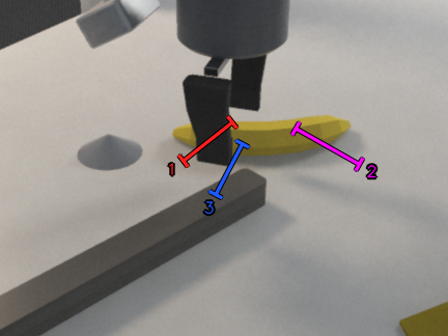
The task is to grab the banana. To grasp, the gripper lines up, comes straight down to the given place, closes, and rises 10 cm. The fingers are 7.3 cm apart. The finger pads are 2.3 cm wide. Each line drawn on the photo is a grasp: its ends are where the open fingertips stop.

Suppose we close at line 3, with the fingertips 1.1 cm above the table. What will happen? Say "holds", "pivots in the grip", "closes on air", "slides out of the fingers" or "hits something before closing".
hits something before closing
